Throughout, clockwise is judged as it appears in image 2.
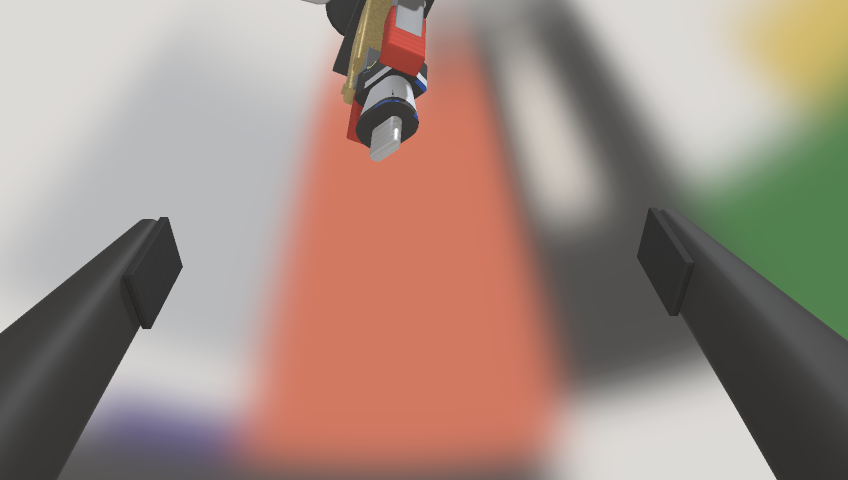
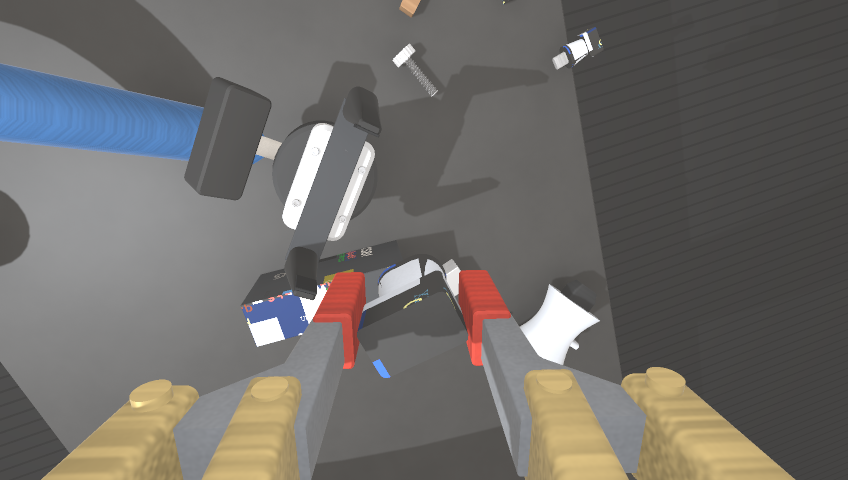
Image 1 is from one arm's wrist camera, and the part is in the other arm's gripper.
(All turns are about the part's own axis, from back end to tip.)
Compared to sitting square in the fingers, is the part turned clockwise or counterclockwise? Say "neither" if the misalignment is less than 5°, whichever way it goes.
counterclockwise

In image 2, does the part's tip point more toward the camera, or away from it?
away
